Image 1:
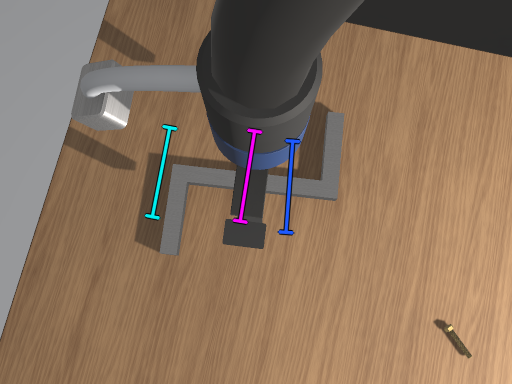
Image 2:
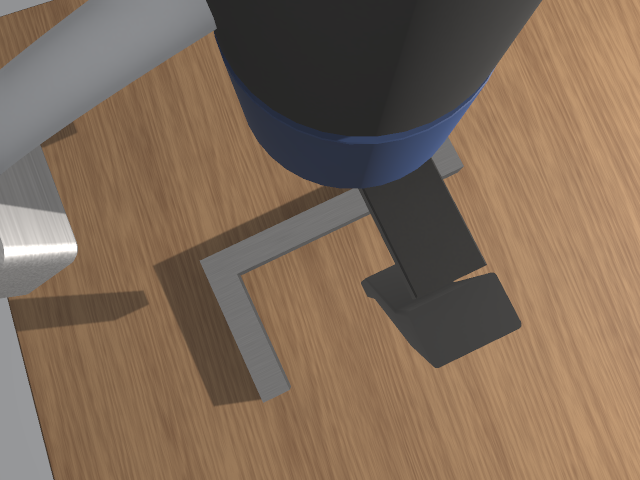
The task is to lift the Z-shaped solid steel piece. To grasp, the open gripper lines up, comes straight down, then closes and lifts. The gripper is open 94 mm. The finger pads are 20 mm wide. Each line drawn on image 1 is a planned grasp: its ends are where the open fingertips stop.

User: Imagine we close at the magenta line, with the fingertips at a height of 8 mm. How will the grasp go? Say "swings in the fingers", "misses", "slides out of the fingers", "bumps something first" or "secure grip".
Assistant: secure grip
